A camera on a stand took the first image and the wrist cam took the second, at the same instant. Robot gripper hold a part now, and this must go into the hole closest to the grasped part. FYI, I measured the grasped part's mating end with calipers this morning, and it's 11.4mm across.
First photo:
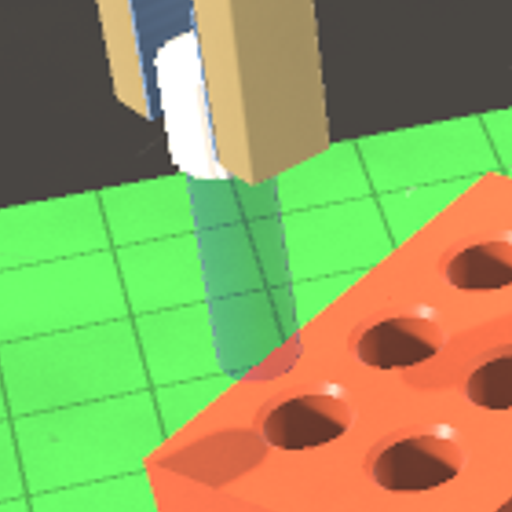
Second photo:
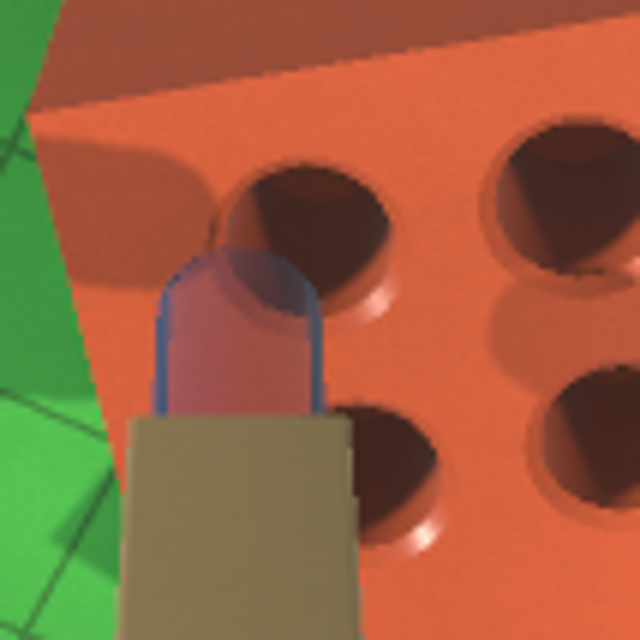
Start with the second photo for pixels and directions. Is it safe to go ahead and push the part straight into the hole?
Not yet. Swing the part's rear end 4 deg left, pivoting on its tip. Shift the part 4.3 mm right. Then guide it straight in.
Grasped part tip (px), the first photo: (260, 360)
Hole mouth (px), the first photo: (306, 415)
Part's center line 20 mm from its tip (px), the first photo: (241, 240)
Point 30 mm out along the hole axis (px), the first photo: (262, 242)
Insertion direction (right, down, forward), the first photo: [0.06, 0.78, 0.62]
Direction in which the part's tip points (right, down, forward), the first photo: [-0.01, 0.80, 0.60]
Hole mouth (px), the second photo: (308, 249)
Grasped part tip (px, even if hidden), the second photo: (239, 313)
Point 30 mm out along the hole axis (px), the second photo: (286, 453)
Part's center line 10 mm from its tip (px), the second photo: (239, 386)
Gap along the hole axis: 12.1 mm
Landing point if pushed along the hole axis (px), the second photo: (250, 237)
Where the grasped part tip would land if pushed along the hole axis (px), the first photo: (277, 428)
